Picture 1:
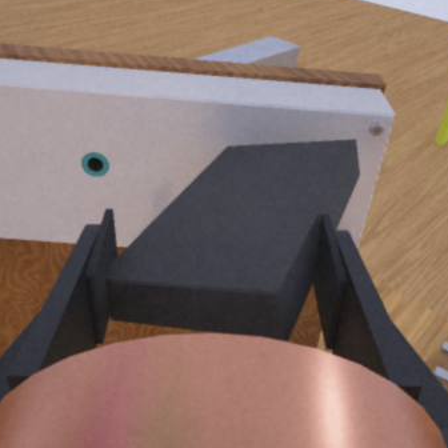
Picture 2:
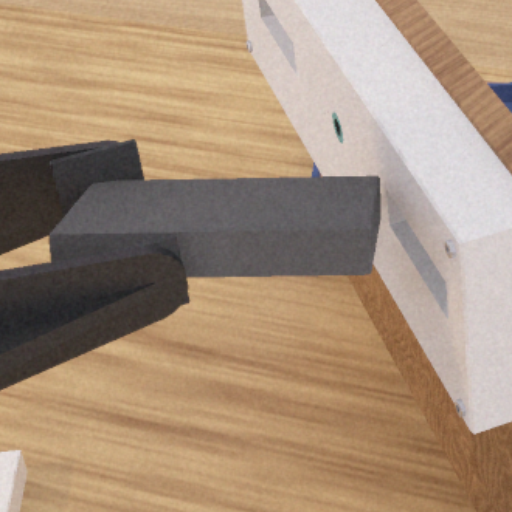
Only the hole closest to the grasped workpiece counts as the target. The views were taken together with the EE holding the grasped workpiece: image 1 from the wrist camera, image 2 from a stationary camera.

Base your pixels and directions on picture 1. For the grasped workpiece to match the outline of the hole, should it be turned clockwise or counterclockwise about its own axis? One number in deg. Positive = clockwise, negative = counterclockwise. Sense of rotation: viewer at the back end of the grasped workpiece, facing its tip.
+18

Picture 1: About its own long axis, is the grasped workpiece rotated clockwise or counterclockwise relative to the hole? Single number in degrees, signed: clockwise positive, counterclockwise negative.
-18

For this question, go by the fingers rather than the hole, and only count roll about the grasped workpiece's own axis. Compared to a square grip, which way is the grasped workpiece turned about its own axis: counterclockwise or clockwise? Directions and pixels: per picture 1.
counterclockwise

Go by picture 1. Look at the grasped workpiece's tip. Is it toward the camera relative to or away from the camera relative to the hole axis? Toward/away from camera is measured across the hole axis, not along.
toward

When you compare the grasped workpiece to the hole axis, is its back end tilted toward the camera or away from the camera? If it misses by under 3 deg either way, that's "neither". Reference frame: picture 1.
toward

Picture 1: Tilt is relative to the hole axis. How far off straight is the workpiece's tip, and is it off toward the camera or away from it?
9°, away from the camera

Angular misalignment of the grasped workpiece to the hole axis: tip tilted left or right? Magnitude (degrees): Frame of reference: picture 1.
21 deg right

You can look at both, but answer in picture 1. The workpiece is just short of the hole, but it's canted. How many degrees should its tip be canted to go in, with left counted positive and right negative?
+21°
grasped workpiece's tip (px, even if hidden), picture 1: (291, 159)
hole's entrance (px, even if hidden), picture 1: (281, 179)
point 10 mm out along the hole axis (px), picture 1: (283, 193)
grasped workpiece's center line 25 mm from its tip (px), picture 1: (267, 192)
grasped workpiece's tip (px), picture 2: (375, 222)
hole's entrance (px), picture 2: (416, 252)
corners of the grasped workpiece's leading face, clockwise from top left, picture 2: (379, 178), (381, 215), (371, 272), (369, 230)
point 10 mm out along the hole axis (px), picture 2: (382, 262)
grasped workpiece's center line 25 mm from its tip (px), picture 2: (282, 224)
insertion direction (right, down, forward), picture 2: [0.92, -0.24, 0.29]
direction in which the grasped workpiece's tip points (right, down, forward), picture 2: [1.00, -0.02, -0.02]
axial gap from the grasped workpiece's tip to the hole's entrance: 10.8 mm
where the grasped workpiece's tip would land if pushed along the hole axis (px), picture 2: (413, 211)
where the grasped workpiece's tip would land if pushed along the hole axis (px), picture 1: (288, 144)

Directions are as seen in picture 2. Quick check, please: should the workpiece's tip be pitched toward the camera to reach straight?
No

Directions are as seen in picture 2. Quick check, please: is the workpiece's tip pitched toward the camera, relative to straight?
Yes
